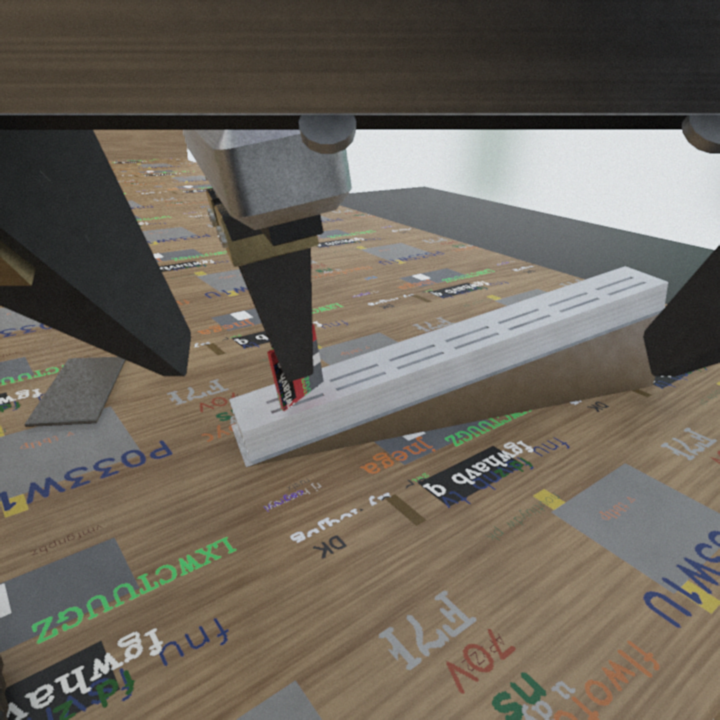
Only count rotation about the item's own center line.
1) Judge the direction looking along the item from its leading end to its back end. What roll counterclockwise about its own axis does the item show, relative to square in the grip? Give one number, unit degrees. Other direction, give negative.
-27
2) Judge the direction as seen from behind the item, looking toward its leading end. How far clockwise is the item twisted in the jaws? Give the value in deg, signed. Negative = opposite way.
-27
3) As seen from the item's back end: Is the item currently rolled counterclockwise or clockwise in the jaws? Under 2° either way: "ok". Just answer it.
counterclockwise
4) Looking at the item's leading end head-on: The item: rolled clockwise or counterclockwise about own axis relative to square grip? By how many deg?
clockwise, 27°
